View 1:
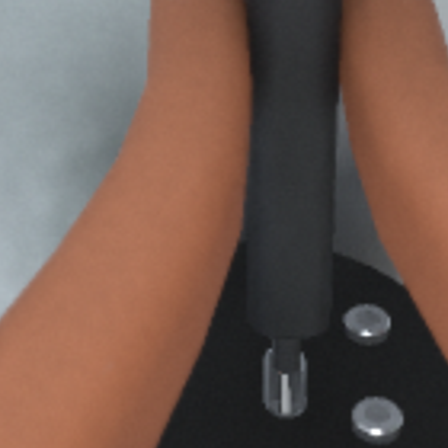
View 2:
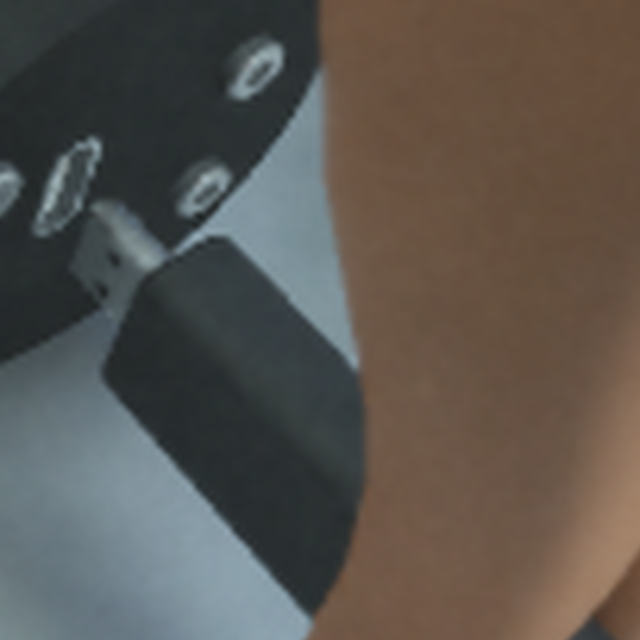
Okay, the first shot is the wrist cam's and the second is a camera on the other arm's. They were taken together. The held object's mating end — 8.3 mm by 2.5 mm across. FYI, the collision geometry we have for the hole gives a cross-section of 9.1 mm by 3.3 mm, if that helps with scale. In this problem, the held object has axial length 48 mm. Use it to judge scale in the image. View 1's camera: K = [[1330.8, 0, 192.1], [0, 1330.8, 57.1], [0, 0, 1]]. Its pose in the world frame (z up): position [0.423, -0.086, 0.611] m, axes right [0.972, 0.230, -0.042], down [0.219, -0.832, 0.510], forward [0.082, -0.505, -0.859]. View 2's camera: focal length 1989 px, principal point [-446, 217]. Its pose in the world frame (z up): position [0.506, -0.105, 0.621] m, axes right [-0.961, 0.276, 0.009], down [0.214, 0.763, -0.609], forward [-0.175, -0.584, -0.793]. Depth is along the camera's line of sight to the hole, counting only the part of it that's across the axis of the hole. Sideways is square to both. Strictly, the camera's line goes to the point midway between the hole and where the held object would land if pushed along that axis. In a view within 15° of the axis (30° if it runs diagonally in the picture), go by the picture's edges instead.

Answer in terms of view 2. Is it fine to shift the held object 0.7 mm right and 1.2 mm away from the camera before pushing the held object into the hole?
Not yet. That move goes the wrong way. Swing the held object's back end 2° towards the camera, pivoting on its tip. Twist it 2° clockwise, as seen from its back end. Shift the held object 0.7 mm right and 1.2 mm towards the camera. Then guide it straight in.
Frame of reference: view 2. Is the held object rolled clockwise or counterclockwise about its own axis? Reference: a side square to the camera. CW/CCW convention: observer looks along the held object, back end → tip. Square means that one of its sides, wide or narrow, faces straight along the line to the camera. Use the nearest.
clockwise
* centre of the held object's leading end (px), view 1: [284, 346]
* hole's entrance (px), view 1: [285, 380]
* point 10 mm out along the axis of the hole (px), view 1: [287, 301]
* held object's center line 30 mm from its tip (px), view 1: [289, 77]
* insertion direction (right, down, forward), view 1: [0.01, 0.86, 0.51]
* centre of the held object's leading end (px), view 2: [91, 232]
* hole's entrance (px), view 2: [65, 189]
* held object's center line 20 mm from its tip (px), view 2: [295, 456]
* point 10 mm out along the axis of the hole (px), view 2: [162, 292]
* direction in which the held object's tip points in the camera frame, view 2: [-0.51, -0.71, 0.49]
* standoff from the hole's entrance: 3.1 mm
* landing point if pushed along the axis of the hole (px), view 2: [62, 201]
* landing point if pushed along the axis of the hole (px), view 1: [284, 370]
